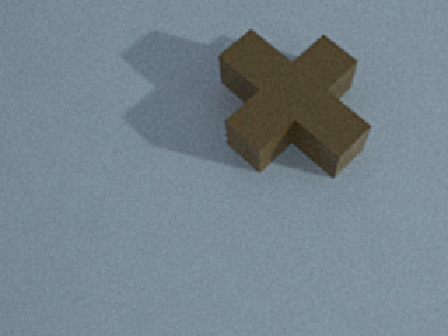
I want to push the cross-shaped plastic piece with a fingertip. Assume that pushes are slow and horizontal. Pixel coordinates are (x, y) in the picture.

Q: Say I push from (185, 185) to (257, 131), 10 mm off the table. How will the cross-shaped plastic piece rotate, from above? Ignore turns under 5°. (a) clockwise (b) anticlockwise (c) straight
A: c
